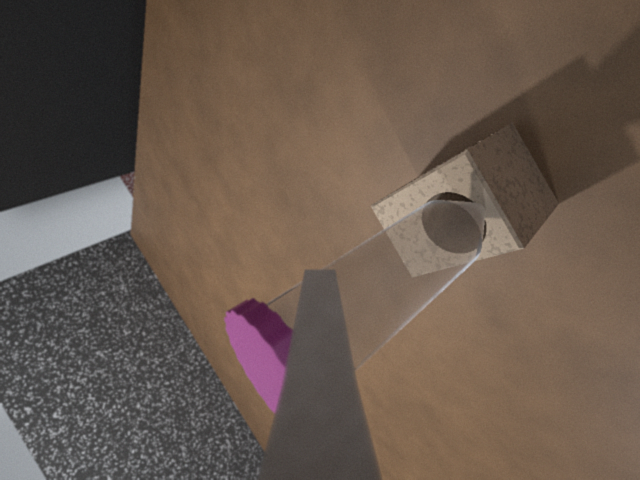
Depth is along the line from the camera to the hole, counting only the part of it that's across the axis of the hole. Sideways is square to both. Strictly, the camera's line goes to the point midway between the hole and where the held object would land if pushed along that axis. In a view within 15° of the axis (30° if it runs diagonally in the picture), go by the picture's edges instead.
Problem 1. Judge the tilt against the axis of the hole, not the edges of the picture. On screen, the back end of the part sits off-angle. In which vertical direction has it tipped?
Up

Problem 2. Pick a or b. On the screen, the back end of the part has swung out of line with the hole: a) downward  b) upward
b

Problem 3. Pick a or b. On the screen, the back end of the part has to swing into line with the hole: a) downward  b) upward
a

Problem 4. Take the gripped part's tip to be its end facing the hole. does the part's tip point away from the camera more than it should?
no

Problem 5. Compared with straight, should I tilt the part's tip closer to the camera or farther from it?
Farther from the camera.

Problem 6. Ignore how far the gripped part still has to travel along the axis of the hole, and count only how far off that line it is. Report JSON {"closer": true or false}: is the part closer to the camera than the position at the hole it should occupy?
{"closer": true}

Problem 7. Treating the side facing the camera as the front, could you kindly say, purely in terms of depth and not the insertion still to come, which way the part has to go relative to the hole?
Toward the back

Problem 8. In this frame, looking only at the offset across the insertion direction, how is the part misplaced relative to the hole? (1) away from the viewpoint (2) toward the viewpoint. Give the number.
2
